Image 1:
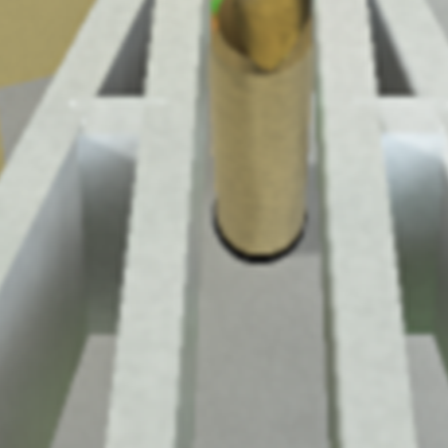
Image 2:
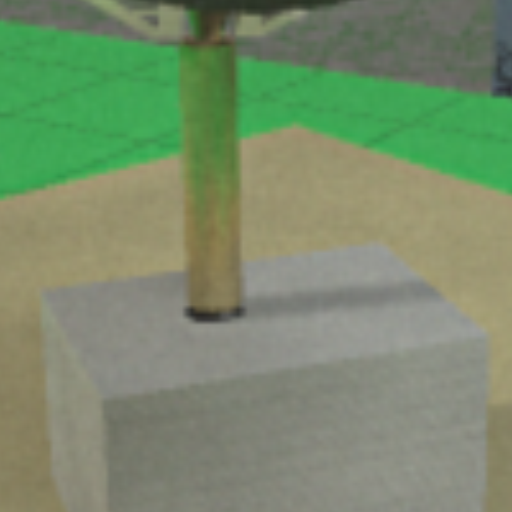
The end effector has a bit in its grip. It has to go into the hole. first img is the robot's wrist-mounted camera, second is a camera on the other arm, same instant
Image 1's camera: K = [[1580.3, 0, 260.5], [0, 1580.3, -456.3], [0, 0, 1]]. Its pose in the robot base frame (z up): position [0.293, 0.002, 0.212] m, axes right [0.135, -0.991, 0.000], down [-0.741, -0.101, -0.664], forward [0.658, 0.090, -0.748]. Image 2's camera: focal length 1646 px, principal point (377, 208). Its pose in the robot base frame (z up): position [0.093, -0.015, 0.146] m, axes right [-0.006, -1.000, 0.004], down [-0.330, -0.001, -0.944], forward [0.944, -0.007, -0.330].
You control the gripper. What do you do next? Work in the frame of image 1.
It's lined up and straight, so slide it straight in.
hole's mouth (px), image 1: (259, 215)
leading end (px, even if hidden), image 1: (260, 210)
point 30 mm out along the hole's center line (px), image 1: (259, 103)
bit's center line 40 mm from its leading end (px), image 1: (261, 51)
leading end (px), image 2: (215, 305)
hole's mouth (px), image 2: (214, 311)
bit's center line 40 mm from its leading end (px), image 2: (208, 76)
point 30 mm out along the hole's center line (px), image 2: (209, 142)
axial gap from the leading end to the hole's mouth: 1 mm
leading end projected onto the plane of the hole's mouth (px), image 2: (215, 311)
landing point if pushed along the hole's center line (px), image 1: (260, 214)
